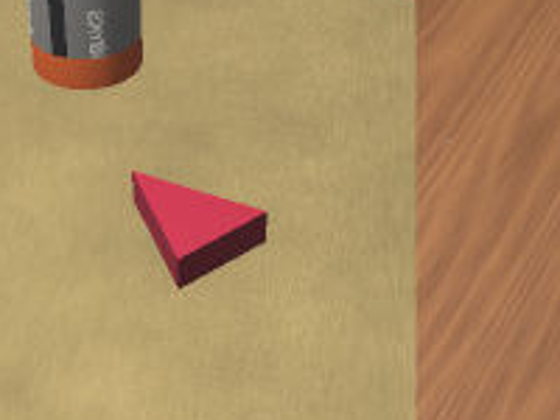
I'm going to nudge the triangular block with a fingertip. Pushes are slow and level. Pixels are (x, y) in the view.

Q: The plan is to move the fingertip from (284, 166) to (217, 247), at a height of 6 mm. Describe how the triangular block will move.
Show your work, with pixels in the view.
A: In the view, it goes mostly down.
The center of mass is at (191, 227).
The push's line passes right of the center of mass.
Pushing down, right of the center of mass, turns it clockwise.
Answer: It slides, and turns clockwise by about 45° (seen from above).
